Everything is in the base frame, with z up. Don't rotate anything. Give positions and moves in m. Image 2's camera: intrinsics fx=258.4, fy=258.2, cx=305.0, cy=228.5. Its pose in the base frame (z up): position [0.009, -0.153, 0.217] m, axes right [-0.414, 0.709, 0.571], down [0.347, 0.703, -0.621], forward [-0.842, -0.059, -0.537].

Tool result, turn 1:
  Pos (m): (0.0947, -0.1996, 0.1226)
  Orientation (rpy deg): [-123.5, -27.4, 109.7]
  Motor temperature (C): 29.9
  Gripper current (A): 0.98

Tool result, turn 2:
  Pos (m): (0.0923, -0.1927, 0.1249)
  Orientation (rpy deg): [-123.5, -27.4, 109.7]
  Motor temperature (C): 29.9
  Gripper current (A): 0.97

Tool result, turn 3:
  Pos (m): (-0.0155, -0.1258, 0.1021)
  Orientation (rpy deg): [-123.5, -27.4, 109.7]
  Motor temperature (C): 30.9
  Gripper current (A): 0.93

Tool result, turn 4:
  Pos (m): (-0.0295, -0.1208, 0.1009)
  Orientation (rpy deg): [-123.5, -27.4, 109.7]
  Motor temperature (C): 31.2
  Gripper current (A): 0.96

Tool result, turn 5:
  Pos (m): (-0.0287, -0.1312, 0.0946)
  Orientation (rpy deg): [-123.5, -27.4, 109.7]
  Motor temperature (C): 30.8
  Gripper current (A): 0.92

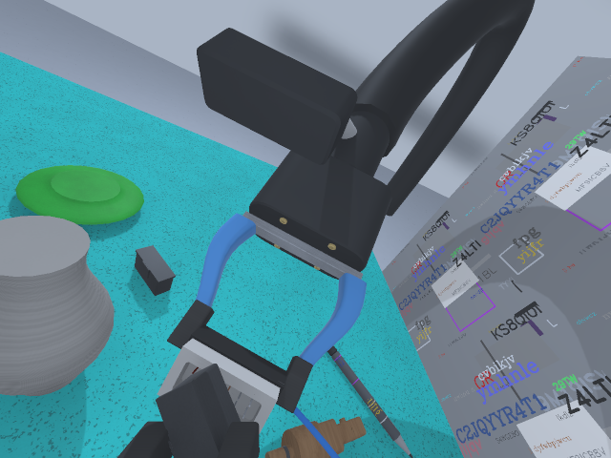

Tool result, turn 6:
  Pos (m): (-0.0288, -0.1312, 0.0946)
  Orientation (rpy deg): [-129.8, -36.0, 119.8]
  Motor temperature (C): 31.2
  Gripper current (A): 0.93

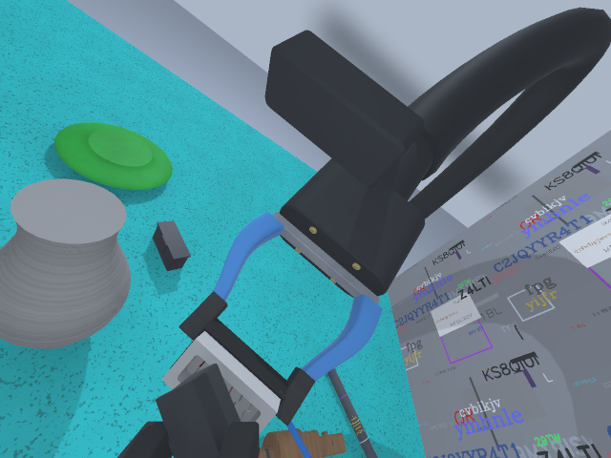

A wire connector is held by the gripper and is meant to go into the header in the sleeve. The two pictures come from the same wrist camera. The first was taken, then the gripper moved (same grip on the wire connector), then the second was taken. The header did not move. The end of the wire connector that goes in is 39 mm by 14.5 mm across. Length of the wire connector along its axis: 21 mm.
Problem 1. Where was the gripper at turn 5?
(-0.0287, -0.1312, 0.0946)

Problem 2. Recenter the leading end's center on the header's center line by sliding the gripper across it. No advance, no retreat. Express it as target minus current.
(-0.0005, -0.0048, 0.0009)
